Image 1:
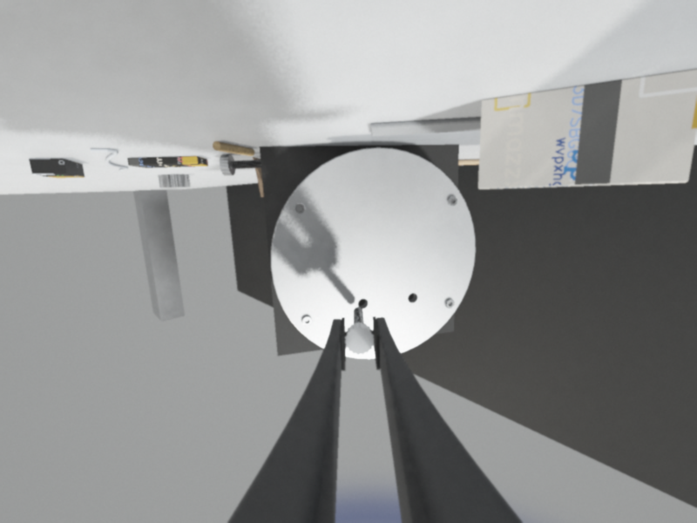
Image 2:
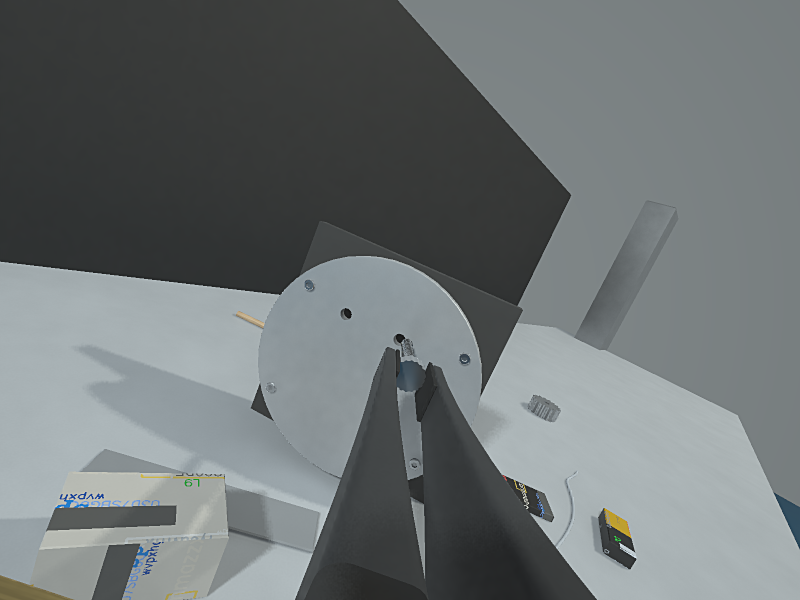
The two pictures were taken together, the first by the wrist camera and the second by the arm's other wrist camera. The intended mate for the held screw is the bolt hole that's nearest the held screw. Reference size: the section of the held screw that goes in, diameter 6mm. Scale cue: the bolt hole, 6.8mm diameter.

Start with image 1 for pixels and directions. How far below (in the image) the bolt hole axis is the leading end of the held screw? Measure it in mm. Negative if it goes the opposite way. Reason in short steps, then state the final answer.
Tip at [358, 311], bolt hole at [363, 303]
Gap along the axis ≈ 7.1 mm
Pushed straight in, it lands at [355, 307]
Its miss has a component of 3.4 px toward the bottom of the picture
Scale that way ≈ 1.54 px/mm
Offset = 3.4 / 1.54 = 2.2 mm
Answer: +2.2
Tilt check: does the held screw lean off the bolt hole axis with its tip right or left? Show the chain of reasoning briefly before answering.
Tip at [358, 311]
30 mm back along its center line: [359, 331]
If it were straight, that would be at [373, 330]
The difference has a component of 13.5 px left
At about 1.87 px/mm, that's 13.5 / 1.87 = 7.2 mm
Its back end leans asin(7.2 / 30) = 14° that way, so its tip points right
Answer: Right
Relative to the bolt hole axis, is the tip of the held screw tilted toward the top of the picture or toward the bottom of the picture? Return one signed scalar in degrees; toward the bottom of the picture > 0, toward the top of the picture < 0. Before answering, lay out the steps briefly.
Tip at [358, 311]
30 mm back along its center line: [359, 331]
If it were straight, that would be at [373, 330]
The difference has a component of 0.0 px toward the bottom of the picture
At about 1.82 px/mm, that's 0.0 / 1.82 = 0.0 mm
Its back end leans asin(0.0 / 30) = 0° that way
Answer: 0
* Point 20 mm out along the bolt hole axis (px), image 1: [372, 314]
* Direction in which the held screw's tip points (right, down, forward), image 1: [0.01, -0.20, 0.98]
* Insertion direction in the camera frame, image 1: [-0.23, -0.20, 0.95]
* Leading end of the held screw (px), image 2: [406, 343]
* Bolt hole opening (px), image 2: [399, 339]
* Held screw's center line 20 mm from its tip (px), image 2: [407, 357]
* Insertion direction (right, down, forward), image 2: [0.23, -0.10, 0.97]
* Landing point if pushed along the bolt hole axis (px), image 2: [409, 340]
